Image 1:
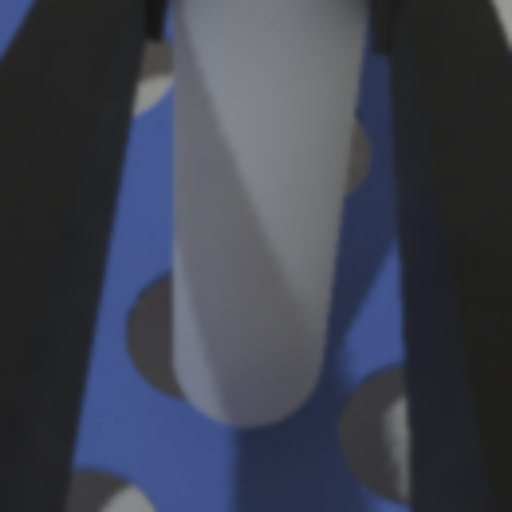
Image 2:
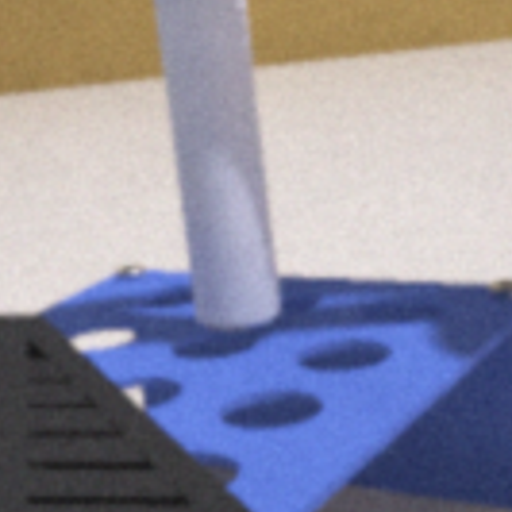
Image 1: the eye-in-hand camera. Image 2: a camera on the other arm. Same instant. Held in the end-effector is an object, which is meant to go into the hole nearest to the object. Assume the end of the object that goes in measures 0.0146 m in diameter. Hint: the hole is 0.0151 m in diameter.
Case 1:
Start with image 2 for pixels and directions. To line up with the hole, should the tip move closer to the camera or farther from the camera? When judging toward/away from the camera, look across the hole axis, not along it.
closer
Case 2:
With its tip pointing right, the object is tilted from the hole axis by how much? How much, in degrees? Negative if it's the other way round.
0
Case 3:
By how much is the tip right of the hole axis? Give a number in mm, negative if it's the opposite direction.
4.8
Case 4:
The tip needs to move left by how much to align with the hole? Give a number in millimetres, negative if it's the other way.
4.8
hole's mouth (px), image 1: (200, 331)
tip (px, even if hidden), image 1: (247, 359)
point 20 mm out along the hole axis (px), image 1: (202, 237)
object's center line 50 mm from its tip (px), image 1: (264, 91)
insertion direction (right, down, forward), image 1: [-0.07, 0.63, 0.77]
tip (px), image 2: (239, 318)
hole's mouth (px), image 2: (213, 344)
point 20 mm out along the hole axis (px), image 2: (198, 229)
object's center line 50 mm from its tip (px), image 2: (202, 25)
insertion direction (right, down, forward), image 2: [0.15, 0.97, 0.21]
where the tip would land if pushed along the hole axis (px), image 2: (241, 333)
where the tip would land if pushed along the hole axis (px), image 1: (246, 372)
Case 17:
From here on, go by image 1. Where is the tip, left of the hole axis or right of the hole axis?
right
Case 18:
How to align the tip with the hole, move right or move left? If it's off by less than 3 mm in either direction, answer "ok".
left
